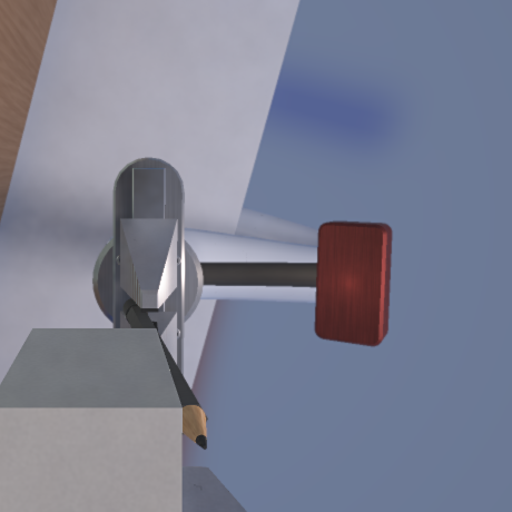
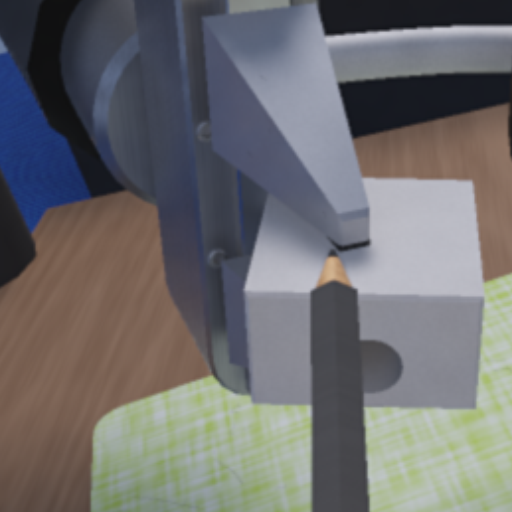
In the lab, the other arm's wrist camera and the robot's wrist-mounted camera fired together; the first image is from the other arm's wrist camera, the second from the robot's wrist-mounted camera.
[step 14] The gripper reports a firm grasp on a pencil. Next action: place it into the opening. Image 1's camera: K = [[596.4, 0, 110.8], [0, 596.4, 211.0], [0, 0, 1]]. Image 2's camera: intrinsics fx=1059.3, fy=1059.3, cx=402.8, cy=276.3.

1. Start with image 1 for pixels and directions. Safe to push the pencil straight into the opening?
No. Tilt the pencil's tail end 5 degrees to the right and 5 degrees away from the viewer, pivoting on its leading end. Move the pencil 26.0 mm to the left and 10.0 mm toward the viewer. Then guide it straight in.
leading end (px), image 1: (205, 447)
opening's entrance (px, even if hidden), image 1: (81, 423)
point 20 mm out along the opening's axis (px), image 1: (85, 392)
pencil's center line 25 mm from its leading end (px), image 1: (180, 399)
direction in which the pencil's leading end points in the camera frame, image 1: [0.10, 0.11, -0.99]
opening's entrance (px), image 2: (369, 366)
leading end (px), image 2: (332, 250)
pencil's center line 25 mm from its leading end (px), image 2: (335, 346)
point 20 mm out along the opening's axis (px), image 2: (365, 436)
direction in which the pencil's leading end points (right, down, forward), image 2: [-0.07, -0.62, 0.79]
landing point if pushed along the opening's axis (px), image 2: (333, 242)
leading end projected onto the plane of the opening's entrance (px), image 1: (207, 453)

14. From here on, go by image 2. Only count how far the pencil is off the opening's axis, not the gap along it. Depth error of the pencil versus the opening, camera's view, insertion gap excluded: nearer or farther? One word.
nearer
